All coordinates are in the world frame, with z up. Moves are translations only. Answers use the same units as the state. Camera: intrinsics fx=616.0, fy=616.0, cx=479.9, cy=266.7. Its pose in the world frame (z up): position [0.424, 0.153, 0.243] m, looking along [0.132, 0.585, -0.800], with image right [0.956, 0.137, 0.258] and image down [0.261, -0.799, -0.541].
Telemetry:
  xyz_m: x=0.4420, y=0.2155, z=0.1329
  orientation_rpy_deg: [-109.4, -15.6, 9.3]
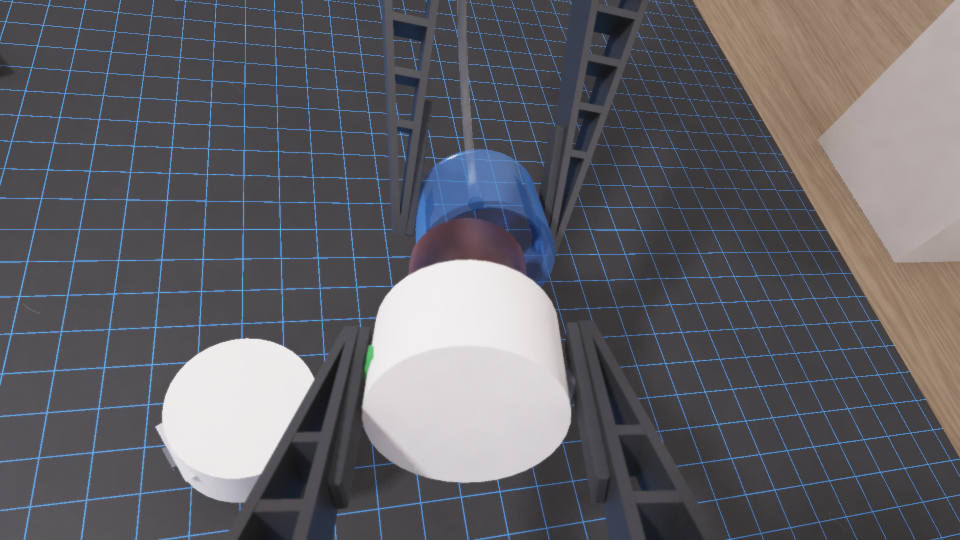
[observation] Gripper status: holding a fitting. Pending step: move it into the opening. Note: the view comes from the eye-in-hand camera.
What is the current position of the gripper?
x=0.4420, y=0.2155, z=0.1329
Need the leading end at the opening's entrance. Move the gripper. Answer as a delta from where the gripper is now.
x=0.0049, y=0.0040, z=-0.0020
